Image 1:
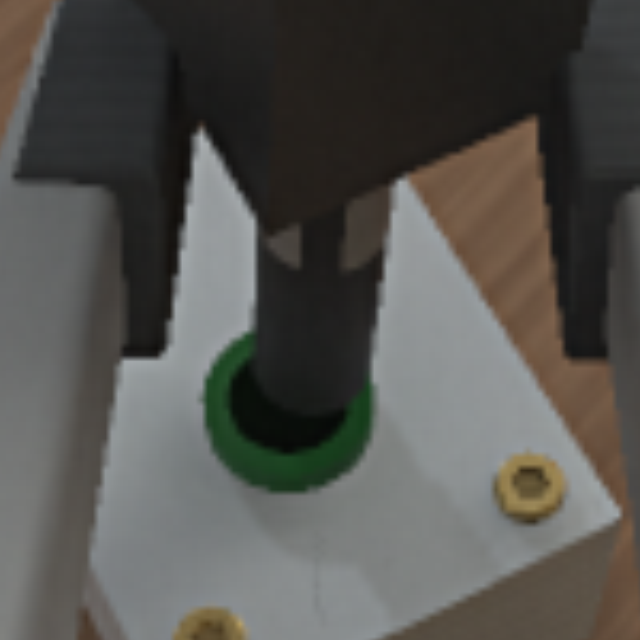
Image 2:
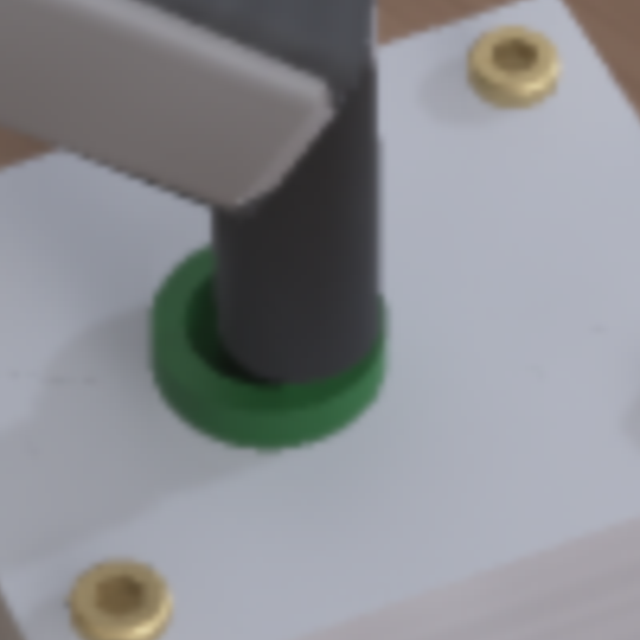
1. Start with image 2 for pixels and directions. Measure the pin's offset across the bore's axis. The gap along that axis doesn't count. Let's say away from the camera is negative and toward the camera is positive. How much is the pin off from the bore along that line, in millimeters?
+2 mm

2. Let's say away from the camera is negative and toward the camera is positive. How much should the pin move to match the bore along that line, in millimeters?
-2 mm

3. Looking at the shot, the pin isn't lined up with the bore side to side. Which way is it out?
Right

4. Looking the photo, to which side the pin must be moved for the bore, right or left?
Left

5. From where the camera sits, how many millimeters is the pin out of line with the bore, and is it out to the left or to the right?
2 mm, to the right
